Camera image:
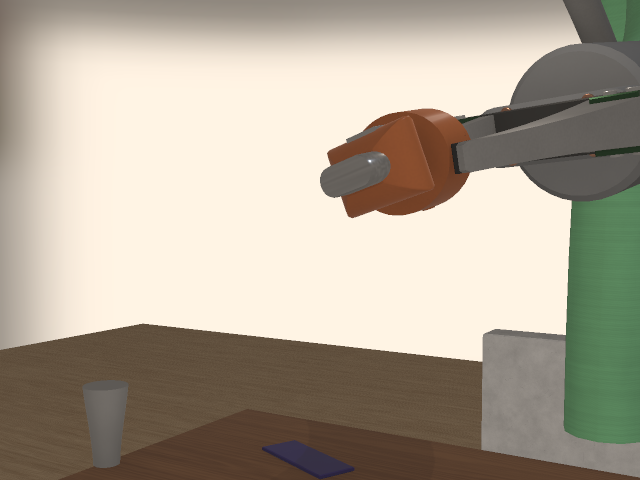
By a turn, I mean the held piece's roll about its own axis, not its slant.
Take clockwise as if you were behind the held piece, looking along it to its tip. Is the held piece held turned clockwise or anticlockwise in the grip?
clockwise
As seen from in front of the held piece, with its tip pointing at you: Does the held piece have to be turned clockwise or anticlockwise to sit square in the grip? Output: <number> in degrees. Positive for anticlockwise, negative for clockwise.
-12
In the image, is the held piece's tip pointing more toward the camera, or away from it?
toward
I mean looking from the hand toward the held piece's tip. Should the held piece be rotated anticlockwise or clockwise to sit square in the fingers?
anticlockwise
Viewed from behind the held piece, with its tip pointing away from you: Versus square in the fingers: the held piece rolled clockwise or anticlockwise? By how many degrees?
12° clockwise
